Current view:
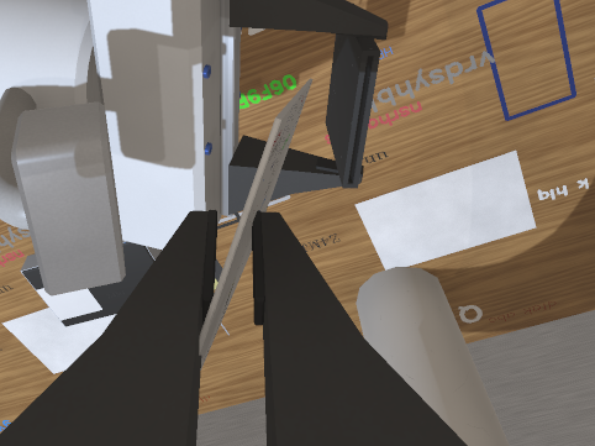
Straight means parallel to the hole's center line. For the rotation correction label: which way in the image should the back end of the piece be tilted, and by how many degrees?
Right, 4°

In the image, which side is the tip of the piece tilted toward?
Right

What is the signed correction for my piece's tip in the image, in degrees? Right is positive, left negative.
-4°

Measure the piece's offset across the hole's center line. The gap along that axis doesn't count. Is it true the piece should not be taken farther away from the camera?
No

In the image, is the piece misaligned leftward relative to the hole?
Yes

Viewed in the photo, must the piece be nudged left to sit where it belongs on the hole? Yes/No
No

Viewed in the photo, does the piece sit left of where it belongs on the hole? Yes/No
Yes

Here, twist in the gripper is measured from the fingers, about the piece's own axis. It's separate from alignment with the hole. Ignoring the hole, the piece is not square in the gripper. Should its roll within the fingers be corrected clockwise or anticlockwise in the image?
Anticlockwise

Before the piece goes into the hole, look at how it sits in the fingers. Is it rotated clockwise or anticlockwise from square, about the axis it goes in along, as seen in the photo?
It's rotated clockwise from square.

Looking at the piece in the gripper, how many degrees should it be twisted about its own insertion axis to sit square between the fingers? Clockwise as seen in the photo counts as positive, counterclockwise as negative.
-18°

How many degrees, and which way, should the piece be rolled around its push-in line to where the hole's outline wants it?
15° counterclockwise.

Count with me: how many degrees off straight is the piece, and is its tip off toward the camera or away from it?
27 degrees, away from the camera.

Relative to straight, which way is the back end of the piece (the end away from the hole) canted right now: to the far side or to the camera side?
Camera side
